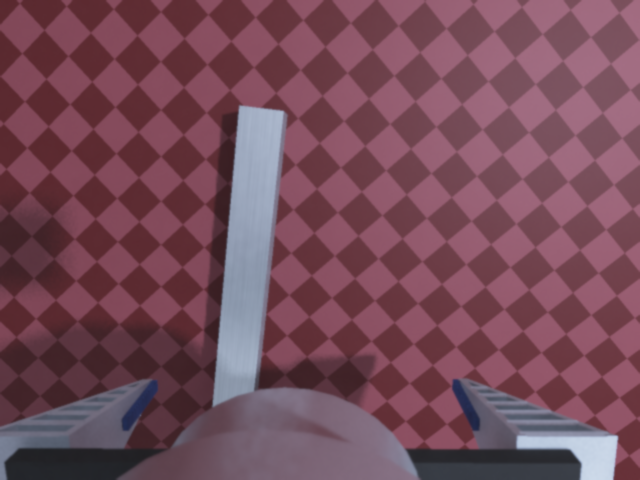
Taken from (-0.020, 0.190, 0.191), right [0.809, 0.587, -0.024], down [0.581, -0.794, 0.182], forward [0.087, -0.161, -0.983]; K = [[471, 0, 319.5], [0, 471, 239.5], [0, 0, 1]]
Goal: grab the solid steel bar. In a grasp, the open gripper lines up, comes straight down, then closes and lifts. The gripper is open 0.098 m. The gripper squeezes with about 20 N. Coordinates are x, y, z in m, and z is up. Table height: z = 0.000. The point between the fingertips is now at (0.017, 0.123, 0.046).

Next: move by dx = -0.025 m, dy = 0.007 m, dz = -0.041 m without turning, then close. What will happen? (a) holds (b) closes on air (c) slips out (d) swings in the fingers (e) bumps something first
a

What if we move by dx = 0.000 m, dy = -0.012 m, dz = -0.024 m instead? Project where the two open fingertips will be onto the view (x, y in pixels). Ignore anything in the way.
(163, 378) and (415, 378)
